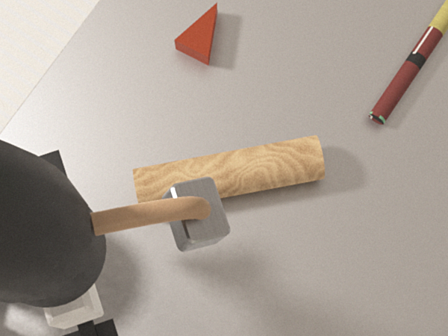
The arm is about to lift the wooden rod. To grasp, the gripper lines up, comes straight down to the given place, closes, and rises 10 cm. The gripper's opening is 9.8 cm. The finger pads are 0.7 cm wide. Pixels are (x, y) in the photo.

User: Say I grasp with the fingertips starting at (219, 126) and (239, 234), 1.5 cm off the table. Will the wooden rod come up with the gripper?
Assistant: Yes.
